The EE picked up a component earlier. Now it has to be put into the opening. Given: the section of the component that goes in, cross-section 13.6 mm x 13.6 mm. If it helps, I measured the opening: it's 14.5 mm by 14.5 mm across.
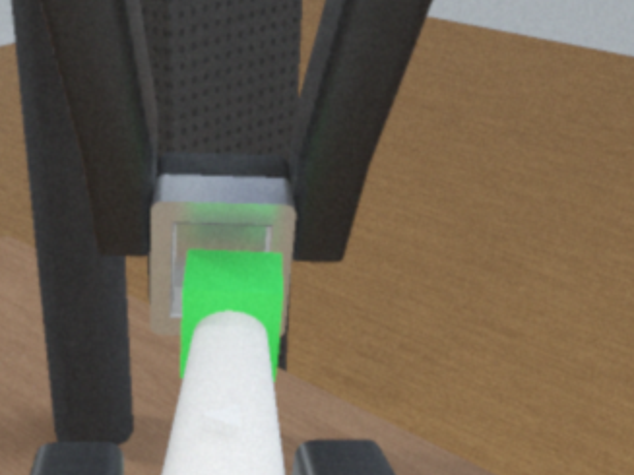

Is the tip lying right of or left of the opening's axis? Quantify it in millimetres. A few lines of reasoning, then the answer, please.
Tip at (232, 292), opening at (220, 272)
Gap along the axis ≈ 7.1 mm
Pushed straight in, it lands at (231, 273)
Its miss has a component of 11.6 px right
Scale that way ≈ 6.52 px/mm
Offset = 11.6 / 6.52 = 1.8 mm
So: 1.8 mm right

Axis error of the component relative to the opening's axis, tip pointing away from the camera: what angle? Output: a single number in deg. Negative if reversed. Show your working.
Tip at (232, 292)
30 mm back along its center line: (227, 396)
If it were straight, that would be at (234, 388)
The difference has a component of 7.4 px away from the camera
At about 6.99 px/mm, that's 7.4 / 6.99 = 1.1 mm
Its rear end leans asin(1.1 / 30) = 2° that way, so its tip points toward the camera
So: -2
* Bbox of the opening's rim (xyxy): [171, 224, 271, 317]
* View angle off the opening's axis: 22°
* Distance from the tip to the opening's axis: 1.8 mm
